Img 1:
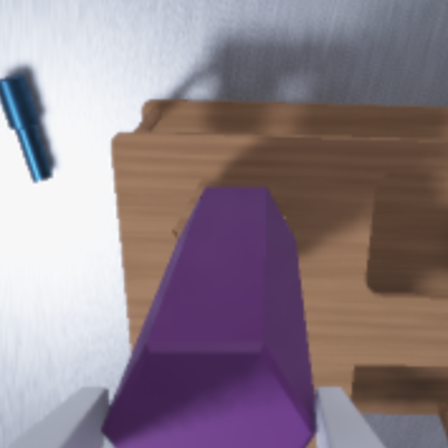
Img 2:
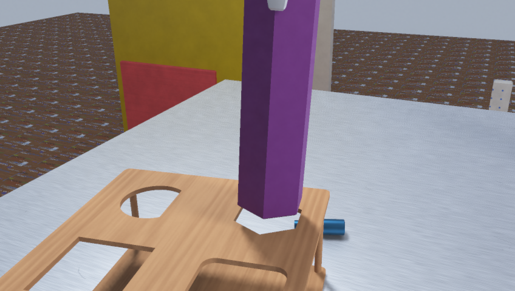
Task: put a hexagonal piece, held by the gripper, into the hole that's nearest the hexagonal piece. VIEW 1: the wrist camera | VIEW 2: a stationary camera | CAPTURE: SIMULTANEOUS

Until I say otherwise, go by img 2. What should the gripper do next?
Swing the hexagonal piece's rear end 3.2 deg left, pivoting on its tip. Move the hexagonal piece 1 mm left and 2 mm away from the camera. Then guide it straight in.
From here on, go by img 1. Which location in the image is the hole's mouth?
[233, 233]
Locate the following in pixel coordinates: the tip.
[237, 238]
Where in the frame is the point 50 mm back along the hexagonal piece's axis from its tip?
[229, 290]
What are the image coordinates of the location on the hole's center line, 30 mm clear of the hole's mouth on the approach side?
[228, 265]
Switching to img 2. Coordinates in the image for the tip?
[270, 202]
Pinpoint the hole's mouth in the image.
[268, 215]
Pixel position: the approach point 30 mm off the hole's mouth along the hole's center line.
[268, 169]
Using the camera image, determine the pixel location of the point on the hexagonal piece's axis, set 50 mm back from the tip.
[275, 123]
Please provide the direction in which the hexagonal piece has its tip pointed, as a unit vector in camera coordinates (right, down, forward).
[-0.04, 0.91, 0.41]
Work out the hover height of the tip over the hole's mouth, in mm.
9 mm
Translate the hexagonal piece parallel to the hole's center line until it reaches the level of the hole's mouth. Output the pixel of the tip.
[270, 216]
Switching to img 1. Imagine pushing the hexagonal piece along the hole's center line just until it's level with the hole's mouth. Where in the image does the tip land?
[238, 229]
